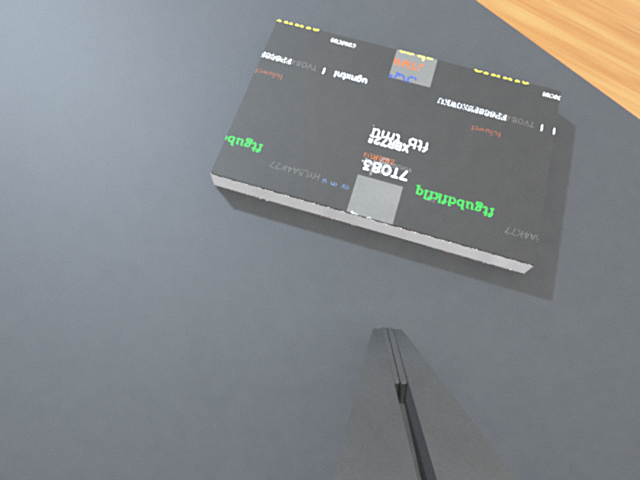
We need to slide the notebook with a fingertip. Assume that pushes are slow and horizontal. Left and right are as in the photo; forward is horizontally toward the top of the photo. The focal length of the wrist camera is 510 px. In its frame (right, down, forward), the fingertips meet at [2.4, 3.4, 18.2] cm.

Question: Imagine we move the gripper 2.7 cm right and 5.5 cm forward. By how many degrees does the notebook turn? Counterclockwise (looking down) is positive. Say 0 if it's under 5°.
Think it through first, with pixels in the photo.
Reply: The push goes from [386, 336] to [447, 197].
In the photo, it goes mostly up.
The center of mass is at [391, 137].
The push's line passes right of the center of mass.
Pushing up, right of the center of mass, turns it counterclockwise.
Answer: 14

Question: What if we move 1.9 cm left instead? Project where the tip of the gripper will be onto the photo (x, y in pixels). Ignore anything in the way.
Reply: [333, 336]
